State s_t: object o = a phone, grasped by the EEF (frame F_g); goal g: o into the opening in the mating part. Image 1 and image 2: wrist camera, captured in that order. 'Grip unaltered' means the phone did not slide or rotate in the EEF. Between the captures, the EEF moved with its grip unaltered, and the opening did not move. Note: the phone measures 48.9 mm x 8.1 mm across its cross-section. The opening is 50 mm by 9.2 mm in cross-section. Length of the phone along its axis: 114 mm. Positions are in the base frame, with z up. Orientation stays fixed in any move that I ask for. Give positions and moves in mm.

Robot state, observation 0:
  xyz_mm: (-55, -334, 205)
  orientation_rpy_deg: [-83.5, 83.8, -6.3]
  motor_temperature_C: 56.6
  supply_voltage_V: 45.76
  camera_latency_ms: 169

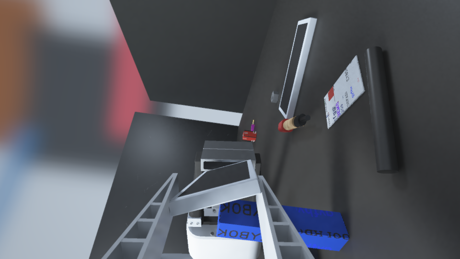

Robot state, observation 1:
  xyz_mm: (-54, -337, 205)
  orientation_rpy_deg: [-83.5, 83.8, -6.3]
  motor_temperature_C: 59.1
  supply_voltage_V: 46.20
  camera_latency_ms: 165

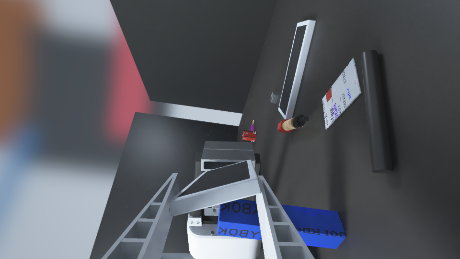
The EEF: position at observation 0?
(-55, -334, 205)
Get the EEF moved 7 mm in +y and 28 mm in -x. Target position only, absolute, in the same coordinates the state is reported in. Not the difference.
(-82, -330, 205)
